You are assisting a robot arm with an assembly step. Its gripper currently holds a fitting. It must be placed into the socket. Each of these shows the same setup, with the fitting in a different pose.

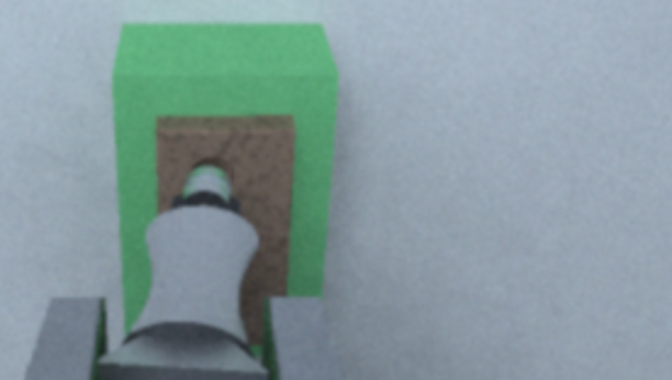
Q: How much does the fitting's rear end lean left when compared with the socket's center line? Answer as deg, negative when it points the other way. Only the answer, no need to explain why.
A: 4.3
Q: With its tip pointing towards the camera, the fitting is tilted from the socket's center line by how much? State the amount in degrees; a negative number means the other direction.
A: -0.2
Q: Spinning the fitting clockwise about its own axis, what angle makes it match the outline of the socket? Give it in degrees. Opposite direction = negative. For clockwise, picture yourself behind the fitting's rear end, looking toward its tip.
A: -0.5
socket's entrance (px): x=212, y=177
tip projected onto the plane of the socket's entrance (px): x=207, y=124

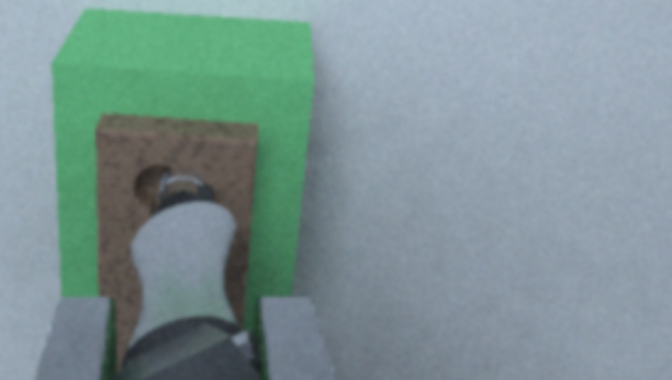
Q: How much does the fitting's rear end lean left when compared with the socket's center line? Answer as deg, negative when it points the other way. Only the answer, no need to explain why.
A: -5.7
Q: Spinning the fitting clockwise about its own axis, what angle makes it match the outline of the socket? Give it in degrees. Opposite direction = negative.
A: 33.2
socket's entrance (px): x=159, y=188
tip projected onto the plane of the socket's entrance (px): x=183, y=185

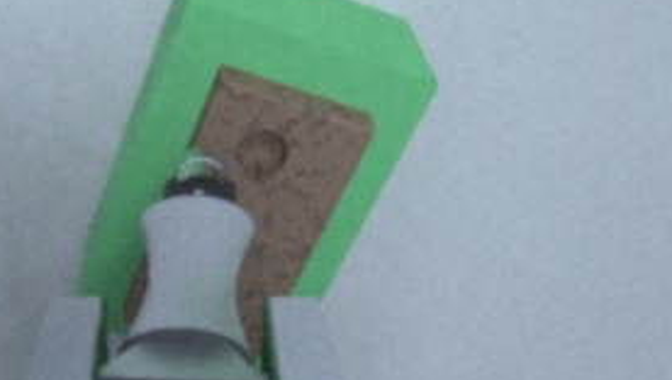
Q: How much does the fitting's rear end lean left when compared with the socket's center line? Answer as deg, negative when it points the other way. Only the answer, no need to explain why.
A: 2.7
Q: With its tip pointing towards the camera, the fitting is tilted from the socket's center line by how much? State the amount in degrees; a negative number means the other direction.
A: 3.7
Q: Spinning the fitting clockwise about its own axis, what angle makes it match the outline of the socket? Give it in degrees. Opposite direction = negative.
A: 19.3
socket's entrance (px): x=261, y=154
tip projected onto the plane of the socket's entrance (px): x=202, y=164

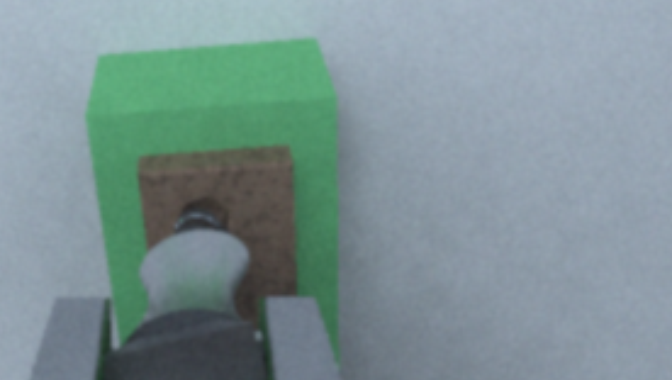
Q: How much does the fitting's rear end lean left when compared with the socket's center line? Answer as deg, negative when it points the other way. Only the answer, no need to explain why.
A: 2.5
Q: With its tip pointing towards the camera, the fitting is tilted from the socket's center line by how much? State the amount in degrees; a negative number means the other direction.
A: -11.8
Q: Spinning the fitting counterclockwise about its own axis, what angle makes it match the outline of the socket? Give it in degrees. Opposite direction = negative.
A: -11.8
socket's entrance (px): x=204, y=219
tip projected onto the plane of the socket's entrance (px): x=197, y=215

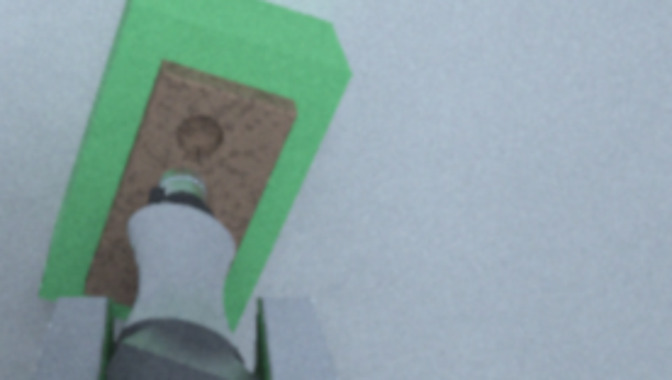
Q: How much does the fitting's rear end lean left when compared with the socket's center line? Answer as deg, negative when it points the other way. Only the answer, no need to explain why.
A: 0.0
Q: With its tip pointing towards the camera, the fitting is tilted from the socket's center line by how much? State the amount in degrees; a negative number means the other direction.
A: 0.0
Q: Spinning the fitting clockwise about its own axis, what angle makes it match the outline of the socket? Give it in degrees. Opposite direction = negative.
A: -6.2
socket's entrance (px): x=199, y=137
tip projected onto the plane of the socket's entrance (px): x=182, y=131

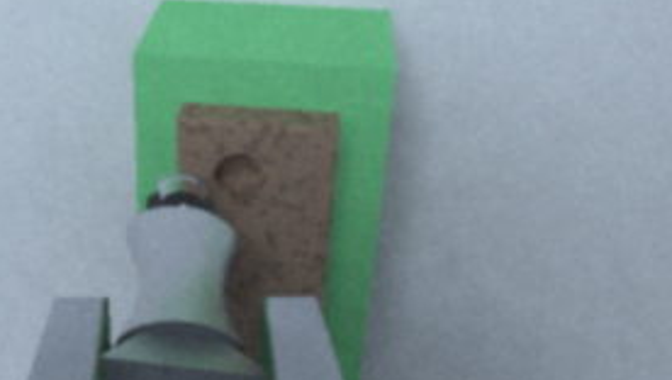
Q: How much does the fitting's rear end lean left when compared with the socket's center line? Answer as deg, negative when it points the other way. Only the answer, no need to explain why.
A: -8.7
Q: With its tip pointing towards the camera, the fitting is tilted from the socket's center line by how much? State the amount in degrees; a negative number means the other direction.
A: -2.3
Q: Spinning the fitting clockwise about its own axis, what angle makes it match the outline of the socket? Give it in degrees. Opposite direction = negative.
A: -8.9
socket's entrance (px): x=239, y=177
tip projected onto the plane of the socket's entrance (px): x=184, y=176

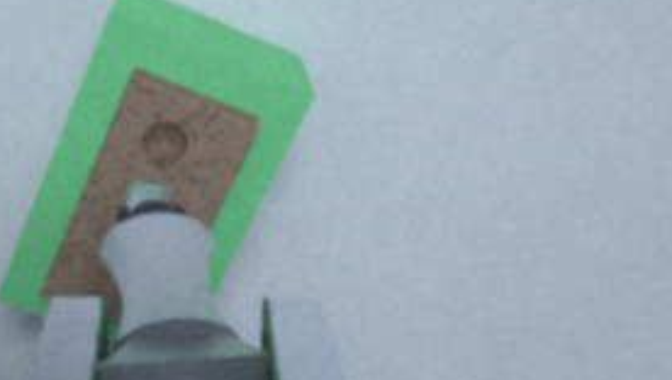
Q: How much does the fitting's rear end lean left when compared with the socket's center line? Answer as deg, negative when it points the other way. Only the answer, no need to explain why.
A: -8.1
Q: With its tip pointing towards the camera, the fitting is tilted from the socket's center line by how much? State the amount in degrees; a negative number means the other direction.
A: 2.0
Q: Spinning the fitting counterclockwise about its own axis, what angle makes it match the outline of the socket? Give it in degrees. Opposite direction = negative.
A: -22.9
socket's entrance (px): x=164, y=143
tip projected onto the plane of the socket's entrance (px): x=155, y=140

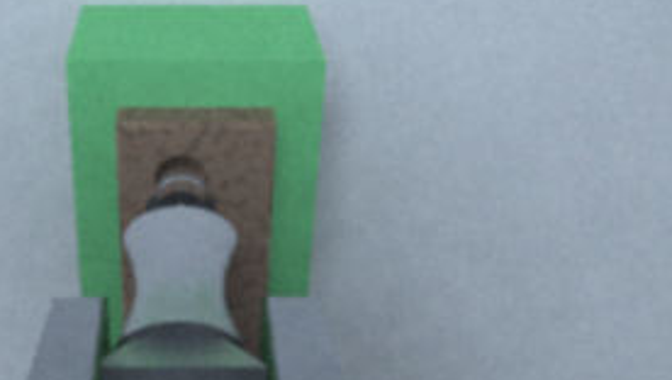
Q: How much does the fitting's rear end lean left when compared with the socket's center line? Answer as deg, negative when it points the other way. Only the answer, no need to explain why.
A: 0.0
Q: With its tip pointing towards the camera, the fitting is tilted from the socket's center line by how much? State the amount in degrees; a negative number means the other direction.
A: 0.0
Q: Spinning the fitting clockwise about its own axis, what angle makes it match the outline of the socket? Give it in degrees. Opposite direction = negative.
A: 0.0
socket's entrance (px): x=181, y=178
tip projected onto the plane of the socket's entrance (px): x=181, y=178
